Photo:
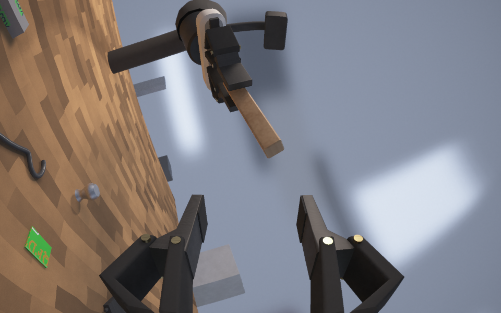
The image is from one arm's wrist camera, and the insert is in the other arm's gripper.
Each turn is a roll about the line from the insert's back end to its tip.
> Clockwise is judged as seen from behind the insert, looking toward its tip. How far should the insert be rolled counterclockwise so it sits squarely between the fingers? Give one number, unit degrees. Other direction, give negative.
+20
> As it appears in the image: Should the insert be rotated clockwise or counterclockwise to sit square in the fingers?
Clockwise
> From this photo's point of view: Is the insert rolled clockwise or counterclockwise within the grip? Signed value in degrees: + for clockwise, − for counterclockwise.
-20
